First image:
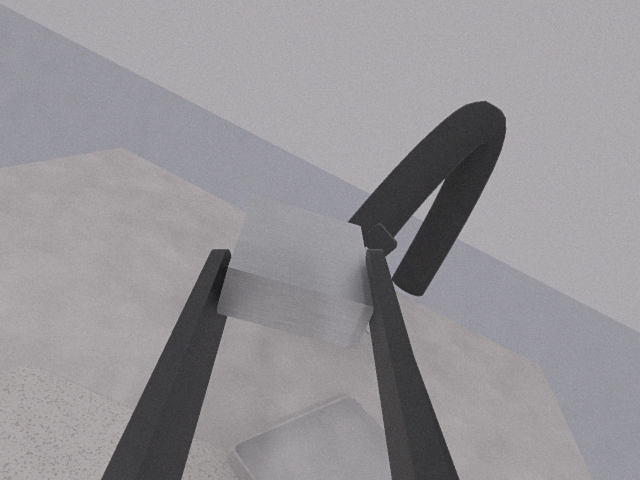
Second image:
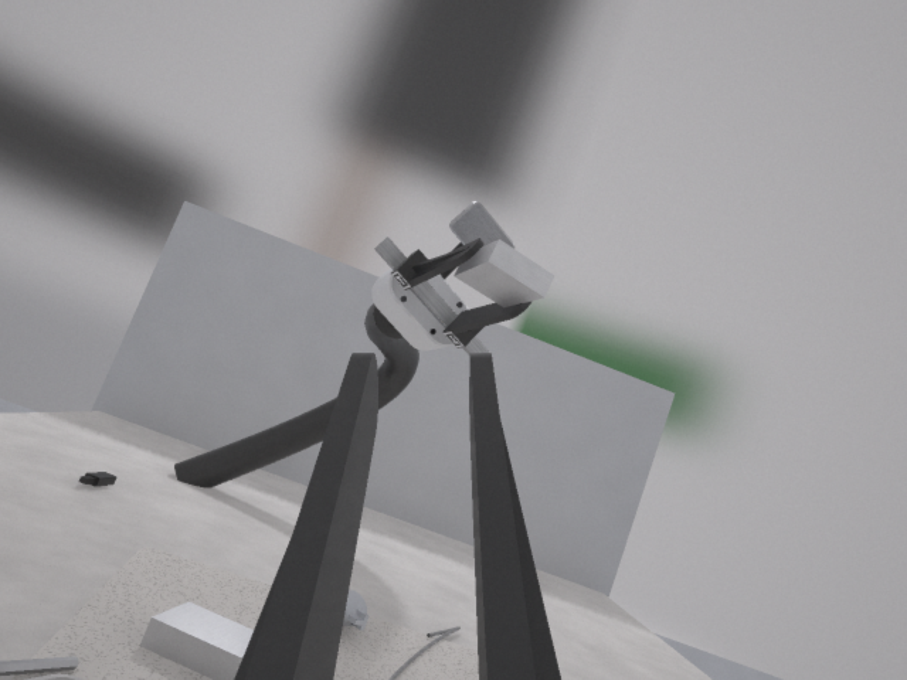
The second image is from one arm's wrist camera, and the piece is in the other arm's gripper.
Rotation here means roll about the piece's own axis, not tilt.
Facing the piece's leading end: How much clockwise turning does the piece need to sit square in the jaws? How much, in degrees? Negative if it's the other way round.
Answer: 18
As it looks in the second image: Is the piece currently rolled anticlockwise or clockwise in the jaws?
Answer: Anticlockwise
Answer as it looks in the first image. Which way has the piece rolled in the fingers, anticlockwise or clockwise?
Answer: Clockwise
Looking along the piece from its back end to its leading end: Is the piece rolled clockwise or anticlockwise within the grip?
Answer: Clockwise
